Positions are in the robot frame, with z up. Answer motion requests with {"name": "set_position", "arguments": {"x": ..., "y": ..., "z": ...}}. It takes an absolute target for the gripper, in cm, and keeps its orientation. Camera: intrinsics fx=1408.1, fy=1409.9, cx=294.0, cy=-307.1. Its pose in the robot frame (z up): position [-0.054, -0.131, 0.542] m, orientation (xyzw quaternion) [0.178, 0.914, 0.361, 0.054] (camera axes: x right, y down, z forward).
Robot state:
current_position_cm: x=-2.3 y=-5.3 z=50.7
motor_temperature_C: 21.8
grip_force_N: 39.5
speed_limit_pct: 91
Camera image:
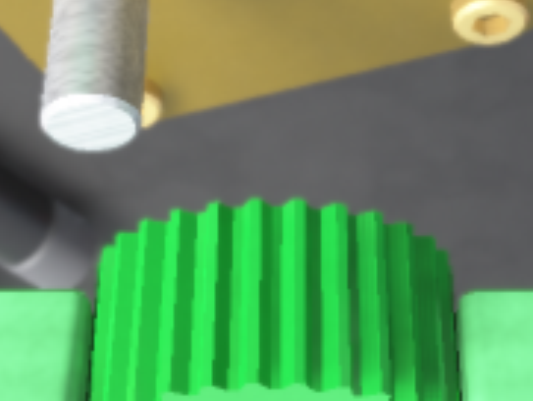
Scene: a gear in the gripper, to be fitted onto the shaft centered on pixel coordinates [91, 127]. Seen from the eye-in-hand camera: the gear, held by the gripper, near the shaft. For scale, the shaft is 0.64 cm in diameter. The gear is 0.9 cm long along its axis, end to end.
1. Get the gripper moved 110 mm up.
{"name": "set_position", "arguments": {"x": -2.3, "y": -5.3, "z": 61.7}}
